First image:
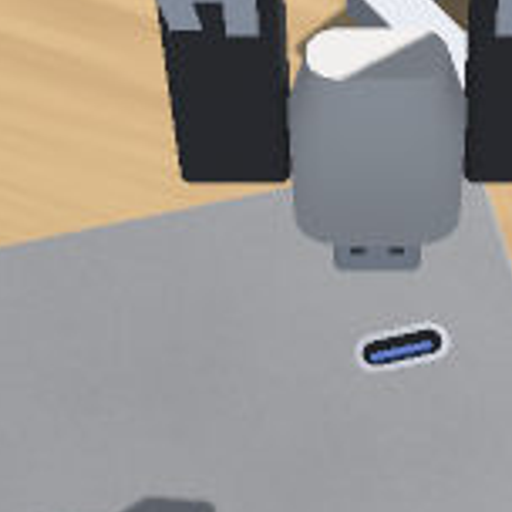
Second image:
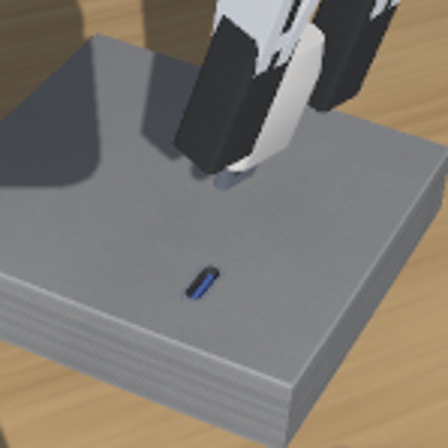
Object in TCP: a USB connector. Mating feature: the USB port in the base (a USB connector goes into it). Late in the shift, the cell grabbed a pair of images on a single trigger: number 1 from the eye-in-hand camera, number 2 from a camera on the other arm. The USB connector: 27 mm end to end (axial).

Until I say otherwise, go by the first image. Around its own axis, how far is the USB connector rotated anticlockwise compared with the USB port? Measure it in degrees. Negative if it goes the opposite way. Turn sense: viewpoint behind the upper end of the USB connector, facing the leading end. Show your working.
Across its leading end, its midline runs from (334, 263) to (420, 263)
Matched to the USB port, that would run from (335, 272) to (418, 254)
So it's rolled about 16° clockwise
So: -16
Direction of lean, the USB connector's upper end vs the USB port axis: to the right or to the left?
Left
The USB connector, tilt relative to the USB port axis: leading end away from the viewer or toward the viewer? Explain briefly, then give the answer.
If it were straight, the USB connector would be seen about 26° from end-on
It's seen about 39° from end-on
Its upper end leans 39 - 26 = 13° away from the viewer, so its leading end points toward the viewer
So: Toward
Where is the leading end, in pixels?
(377, 263)
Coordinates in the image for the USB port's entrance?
(402, 347)
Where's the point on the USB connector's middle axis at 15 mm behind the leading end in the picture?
(377, 156)
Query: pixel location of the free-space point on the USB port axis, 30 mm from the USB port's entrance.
(429, 218)
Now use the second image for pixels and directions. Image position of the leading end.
(233, 178)
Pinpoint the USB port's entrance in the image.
(202, 282)
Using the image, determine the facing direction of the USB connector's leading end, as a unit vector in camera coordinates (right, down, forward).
[-0.25, 0.74, 0.62]
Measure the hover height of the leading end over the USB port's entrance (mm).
18.5
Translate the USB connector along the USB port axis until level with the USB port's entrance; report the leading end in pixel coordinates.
(223, 274)
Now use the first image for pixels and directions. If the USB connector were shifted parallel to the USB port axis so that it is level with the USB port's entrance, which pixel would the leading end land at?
(365, 338)
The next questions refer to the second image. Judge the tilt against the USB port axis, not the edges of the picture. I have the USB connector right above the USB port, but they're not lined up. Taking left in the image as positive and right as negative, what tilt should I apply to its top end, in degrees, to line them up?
13°
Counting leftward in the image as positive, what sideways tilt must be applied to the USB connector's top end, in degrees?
13°
